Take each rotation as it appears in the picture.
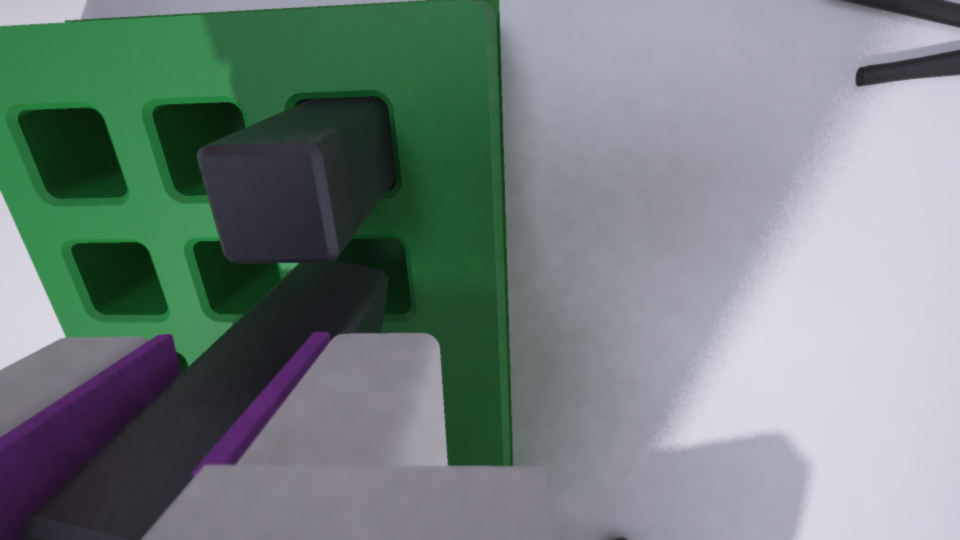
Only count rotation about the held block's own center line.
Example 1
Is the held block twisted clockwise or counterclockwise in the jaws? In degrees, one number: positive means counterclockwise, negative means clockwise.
-14
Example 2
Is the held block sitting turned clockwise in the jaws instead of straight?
yes
